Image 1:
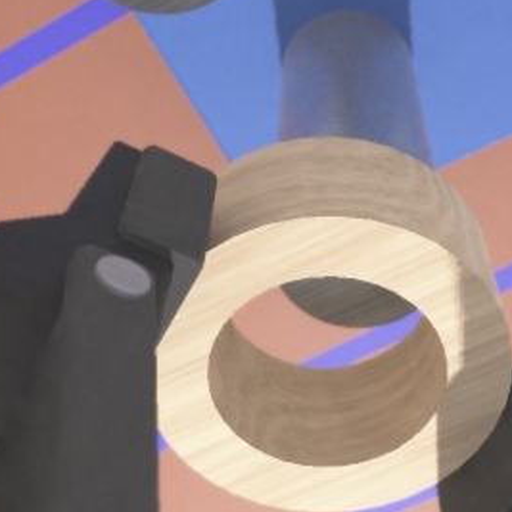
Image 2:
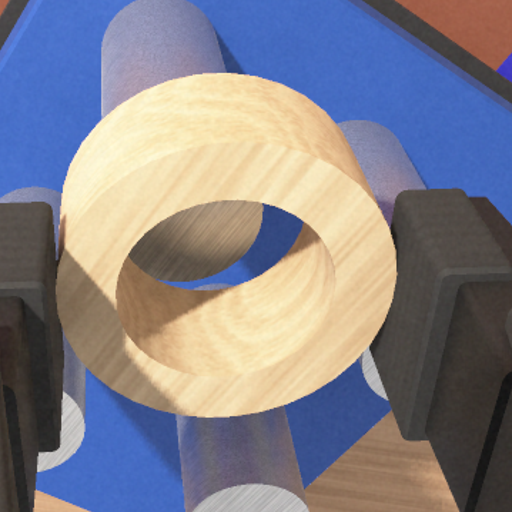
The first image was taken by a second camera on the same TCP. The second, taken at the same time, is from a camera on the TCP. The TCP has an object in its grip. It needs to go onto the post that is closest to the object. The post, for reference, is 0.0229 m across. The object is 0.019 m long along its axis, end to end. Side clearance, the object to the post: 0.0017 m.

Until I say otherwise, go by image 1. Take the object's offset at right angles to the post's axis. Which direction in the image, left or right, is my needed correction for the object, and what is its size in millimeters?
Right, 5 mm
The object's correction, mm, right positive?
5 mm
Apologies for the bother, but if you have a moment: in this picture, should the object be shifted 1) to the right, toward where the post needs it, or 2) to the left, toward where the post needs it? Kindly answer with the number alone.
1
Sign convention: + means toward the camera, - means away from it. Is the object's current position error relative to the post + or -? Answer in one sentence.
The error is -.
